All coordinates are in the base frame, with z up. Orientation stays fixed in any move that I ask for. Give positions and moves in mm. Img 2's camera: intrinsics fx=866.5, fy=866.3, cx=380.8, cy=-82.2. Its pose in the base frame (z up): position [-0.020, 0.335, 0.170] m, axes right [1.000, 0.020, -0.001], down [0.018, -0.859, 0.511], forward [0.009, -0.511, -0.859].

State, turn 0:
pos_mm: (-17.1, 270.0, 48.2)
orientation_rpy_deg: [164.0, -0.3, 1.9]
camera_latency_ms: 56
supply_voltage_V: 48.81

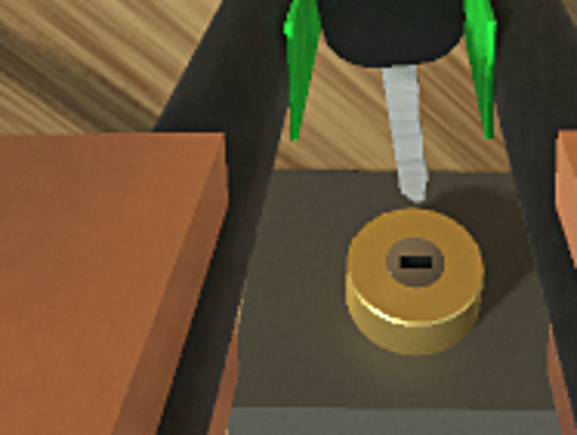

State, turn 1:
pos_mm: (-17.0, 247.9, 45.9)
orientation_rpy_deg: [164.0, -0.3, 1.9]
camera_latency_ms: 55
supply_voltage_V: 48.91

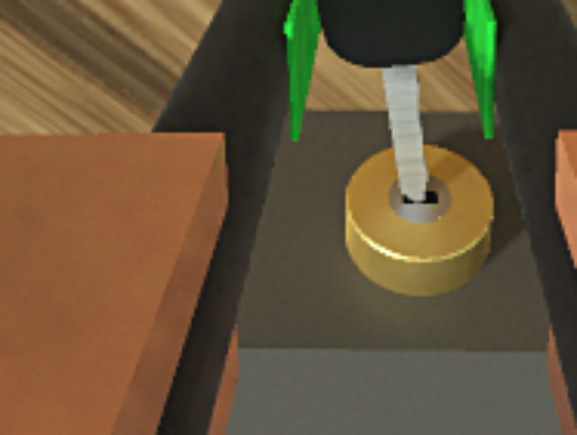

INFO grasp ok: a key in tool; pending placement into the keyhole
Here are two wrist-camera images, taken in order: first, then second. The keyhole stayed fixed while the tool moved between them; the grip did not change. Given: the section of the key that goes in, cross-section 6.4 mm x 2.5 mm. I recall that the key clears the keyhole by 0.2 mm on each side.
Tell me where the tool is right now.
(-17.0, 247.9, 45.9)
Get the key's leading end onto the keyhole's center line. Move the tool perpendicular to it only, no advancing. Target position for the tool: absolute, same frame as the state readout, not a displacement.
(-16.8, 247.9, 45.9)
